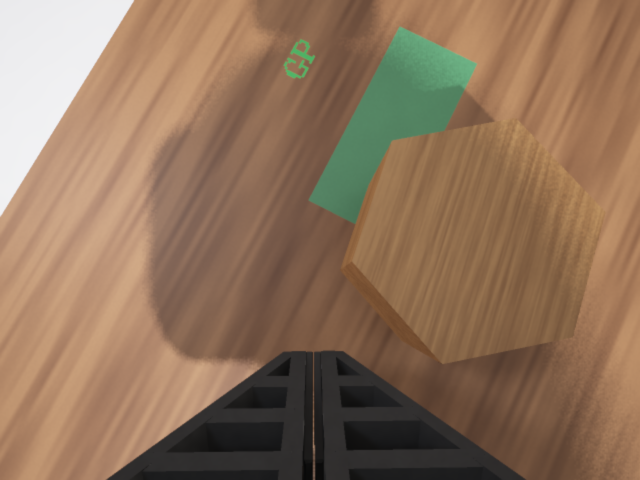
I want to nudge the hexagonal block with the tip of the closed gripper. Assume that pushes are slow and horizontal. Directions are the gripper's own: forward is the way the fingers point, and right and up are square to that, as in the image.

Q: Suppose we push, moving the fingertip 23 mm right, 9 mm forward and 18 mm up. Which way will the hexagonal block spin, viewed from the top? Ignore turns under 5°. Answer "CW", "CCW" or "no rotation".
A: no rotation
